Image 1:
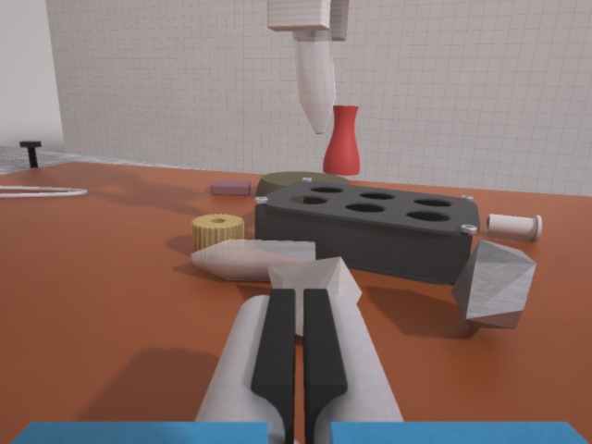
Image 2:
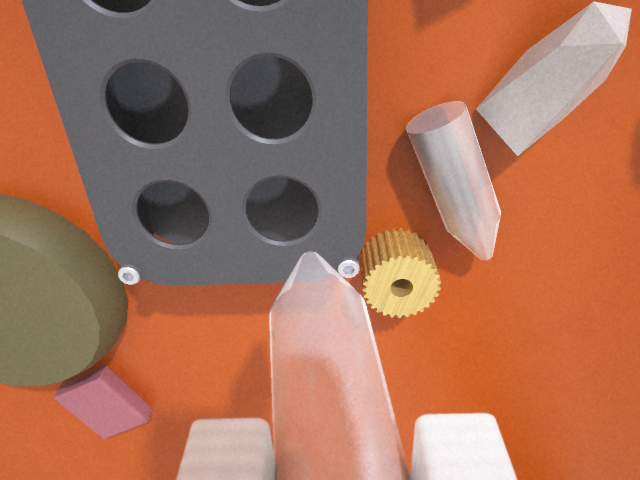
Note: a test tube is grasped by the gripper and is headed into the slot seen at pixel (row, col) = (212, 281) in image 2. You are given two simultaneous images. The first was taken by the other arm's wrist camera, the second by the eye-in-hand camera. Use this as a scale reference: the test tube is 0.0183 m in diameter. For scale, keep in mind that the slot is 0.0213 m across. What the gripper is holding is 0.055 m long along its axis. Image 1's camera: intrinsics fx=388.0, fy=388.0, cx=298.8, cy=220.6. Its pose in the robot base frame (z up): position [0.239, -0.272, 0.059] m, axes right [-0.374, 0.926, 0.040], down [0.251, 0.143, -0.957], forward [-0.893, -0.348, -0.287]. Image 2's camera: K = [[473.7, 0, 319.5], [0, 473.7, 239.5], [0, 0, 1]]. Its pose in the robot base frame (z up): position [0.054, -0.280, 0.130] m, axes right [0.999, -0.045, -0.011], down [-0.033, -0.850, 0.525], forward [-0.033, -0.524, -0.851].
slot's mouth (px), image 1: (308, 199)
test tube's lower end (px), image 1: (320, 133)
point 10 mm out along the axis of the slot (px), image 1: (309, 181)
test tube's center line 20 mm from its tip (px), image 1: (316, 92)
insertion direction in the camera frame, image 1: [-0.04, 0.96, 0.29]
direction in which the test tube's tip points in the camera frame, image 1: [0.11, 0.93, 0.35]
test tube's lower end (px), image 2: (310, 259)
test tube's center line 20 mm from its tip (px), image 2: (320, 330)
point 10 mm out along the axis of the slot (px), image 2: (278, 229)
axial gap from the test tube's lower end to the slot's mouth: 0.0374 m
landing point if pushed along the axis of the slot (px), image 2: (314, 185)
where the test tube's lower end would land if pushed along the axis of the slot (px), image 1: (316, 204)
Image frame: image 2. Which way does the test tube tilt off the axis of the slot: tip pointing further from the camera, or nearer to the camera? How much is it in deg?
nearer, 5.3°
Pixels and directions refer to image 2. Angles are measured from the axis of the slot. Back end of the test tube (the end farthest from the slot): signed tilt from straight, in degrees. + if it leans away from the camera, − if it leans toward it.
5.3°
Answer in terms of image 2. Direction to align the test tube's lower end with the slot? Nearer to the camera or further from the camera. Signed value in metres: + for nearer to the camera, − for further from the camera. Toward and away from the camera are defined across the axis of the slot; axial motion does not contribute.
-0.0098
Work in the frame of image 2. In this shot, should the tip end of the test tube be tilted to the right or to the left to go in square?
It should be tilted to the right.
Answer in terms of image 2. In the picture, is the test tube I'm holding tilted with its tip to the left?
Yes
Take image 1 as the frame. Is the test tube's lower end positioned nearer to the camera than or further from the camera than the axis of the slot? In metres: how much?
nearer, 0.0120 m
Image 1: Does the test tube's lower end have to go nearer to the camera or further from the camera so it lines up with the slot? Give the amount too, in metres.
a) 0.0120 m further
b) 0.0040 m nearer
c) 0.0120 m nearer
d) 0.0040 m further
a
